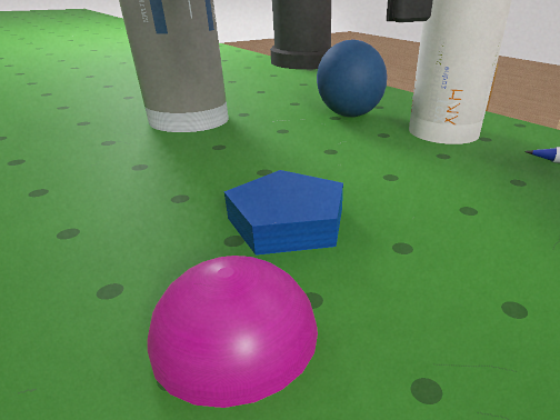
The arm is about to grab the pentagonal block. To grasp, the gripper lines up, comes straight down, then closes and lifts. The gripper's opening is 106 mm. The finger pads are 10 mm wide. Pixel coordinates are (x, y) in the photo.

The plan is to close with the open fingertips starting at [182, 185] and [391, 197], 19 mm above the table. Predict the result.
The fingers miss it, and close on air.
